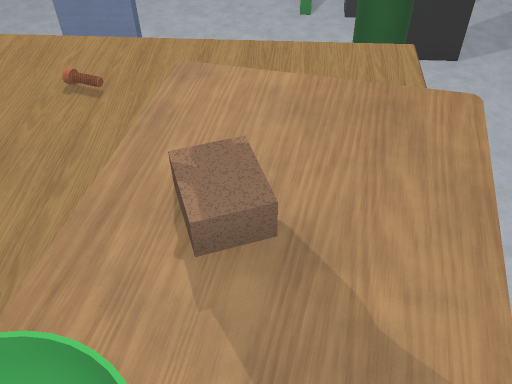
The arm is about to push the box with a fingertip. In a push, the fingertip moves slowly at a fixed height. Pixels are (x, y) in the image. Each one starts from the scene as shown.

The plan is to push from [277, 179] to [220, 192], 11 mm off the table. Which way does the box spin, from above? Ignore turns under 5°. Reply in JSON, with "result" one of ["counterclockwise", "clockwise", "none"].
{"result": "counterclockwise"}

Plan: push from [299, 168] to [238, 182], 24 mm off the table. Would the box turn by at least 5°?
No

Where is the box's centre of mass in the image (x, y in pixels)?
[221, 192]

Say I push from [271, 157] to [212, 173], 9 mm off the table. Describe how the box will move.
It slides, and turns counterclockwise by about 35° (seen from above).

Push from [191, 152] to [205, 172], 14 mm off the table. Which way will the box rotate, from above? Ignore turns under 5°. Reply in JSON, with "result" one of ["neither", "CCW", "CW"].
{"result": "neither"}

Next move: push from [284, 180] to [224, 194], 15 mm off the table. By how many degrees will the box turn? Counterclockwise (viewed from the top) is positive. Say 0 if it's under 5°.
0
